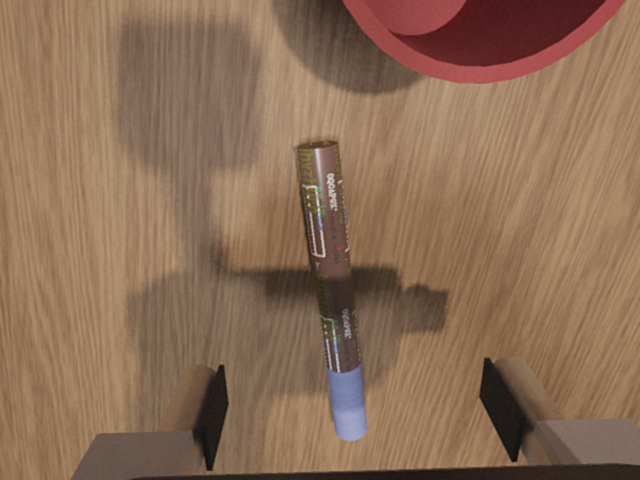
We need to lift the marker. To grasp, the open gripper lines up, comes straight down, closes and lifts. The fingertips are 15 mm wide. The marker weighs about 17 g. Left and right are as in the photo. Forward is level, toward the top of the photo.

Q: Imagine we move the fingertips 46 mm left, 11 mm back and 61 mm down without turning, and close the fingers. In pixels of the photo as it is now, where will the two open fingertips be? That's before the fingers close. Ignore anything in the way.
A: (148, 311) and (323, 307)

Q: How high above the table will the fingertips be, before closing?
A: 9 mm

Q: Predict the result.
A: A finger hits the marker on the way in.

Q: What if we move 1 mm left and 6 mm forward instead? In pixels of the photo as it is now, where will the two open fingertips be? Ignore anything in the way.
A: (223, 367) and (482, 360)

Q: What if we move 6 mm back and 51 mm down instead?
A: (250, 312) and (435, 307)

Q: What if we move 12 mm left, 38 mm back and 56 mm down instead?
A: (230, 369) and (400, 364)
